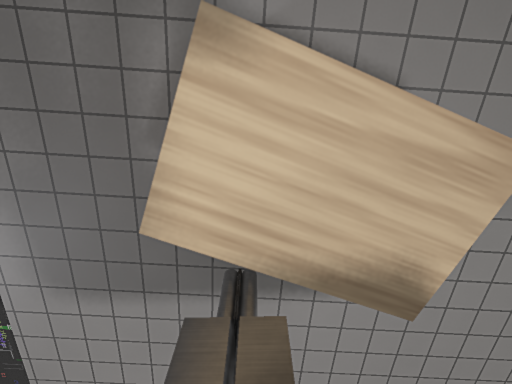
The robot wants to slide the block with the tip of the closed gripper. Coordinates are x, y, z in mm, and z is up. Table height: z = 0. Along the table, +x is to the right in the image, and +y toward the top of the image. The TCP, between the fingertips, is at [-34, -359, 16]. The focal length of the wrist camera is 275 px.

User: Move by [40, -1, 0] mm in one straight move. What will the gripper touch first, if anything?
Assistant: Nothing

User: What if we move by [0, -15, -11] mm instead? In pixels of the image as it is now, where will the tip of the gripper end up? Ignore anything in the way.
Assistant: [242, 296]
